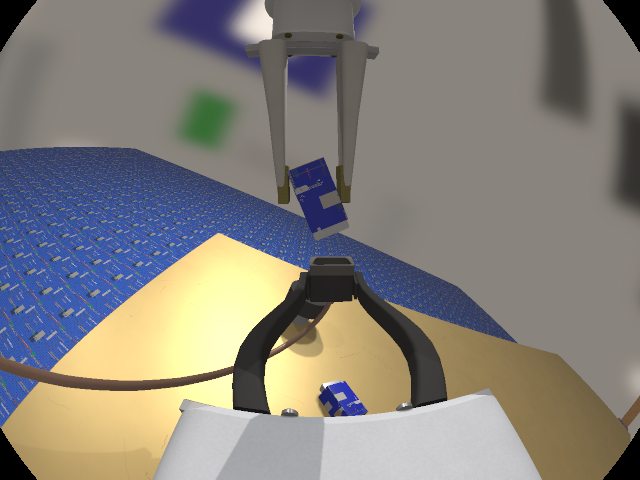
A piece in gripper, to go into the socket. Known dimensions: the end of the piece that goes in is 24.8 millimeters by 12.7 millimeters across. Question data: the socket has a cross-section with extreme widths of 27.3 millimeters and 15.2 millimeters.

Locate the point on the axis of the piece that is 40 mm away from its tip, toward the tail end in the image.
(310, 178)

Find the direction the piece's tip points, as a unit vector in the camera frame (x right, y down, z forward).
[0.37, 0.91, 0.19]

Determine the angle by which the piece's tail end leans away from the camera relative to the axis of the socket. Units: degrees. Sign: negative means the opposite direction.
+2

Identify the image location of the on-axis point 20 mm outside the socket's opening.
(332, 233)

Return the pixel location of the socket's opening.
(331, 260)

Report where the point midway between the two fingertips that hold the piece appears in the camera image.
(313, 201)

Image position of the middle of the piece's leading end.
(331, 232)

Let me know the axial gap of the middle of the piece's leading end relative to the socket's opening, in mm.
20 mm

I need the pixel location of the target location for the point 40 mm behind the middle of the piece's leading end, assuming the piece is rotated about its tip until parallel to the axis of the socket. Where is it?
(332, 174)

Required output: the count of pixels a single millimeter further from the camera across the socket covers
0.5

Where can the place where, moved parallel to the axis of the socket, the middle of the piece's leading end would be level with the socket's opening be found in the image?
(331, 261)

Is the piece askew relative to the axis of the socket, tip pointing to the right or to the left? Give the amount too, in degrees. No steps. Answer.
Right, 22 deg

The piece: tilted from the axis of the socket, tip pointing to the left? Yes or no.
No
